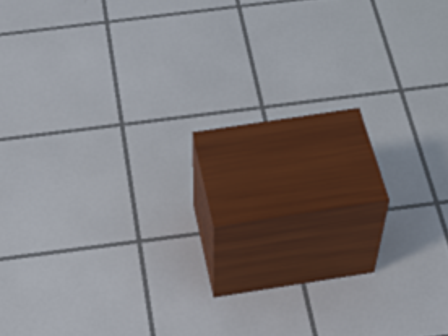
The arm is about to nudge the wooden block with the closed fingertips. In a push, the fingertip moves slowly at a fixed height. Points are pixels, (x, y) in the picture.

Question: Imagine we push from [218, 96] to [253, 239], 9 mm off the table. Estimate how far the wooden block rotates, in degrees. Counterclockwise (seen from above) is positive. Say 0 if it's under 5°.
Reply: 55
